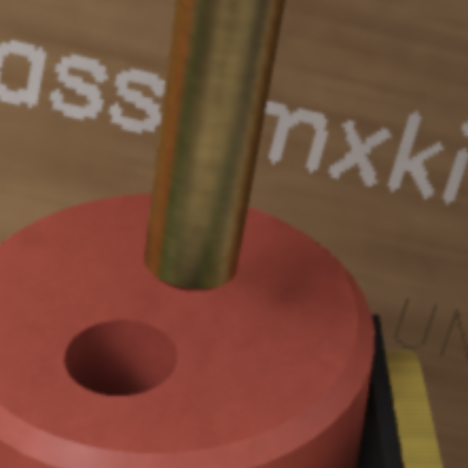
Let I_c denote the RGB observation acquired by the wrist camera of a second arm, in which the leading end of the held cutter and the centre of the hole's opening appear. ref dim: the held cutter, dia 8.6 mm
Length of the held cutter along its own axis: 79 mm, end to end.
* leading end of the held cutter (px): (189, 270)
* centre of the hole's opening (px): (120, 356)
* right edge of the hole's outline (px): (177, 355)
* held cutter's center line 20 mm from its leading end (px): (220, 64)
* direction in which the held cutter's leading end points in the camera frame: [-0.13, 0.78, 0.62]
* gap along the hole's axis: 10.6 mm
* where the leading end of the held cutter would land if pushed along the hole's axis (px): (188, 356)

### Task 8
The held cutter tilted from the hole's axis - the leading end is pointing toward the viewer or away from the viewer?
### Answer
toward

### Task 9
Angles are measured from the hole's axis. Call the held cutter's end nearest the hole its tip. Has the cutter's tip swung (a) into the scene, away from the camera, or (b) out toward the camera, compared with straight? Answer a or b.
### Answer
b

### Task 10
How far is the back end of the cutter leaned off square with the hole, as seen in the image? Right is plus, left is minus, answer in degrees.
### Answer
7°
